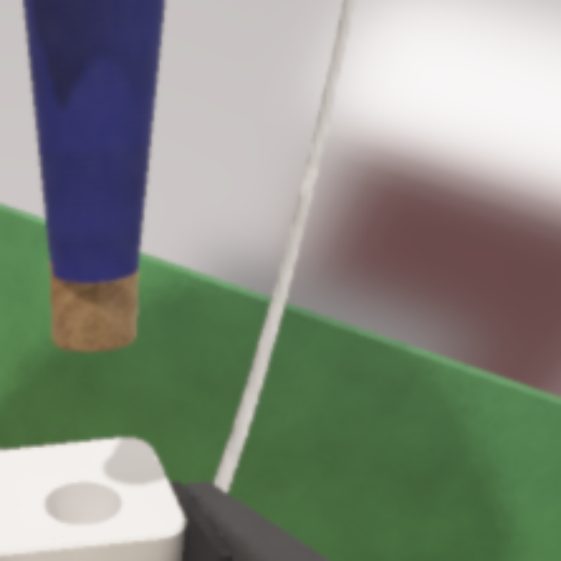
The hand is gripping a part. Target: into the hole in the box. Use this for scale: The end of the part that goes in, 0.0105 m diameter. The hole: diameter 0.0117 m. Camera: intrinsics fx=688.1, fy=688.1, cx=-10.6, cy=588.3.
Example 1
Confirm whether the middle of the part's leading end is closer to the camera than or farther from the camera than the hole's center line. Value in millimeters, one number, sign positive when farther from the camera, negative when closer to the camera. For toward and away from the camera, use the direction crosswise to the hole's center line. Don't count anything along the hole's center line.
-0.1
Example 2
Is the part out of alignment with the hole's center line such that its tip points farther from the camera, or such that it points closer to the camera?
closer
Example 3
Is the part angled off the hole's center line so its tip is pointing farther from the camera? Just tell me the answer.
no
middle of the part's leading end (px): (94, 339)
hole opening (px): (82, 502)
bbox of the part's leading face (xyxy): [54, 328, 134, 351]
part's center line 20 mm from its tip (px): (93, 153)
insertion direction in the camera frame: [0.09, 0.75, 0.65]
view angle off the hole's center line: 56 deg
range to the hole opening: 10.5 cm
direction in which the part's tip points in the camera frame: [0.09, 0.81, 0.58]
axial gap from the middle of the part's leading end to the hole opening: 24.7 mm
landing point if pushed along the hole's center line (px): (92, 503)
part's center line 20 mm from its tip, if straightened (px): (95, 155)
